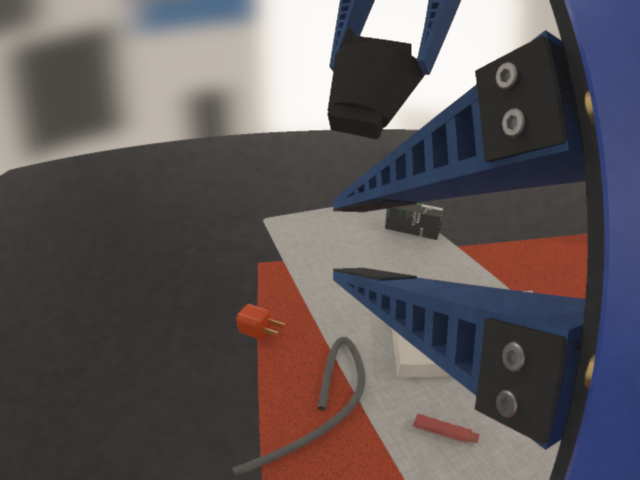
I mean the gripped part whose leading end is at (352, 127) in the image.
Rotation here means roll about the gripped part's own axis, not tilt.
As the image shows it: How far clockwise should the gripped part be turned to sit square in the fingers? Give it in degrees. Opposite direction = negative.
-17
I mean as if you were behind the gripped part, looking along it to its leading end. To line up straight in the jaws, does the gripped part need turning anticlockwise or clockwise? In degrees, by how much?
17° clockwise
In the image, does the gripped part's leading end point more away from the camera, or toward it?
Toward
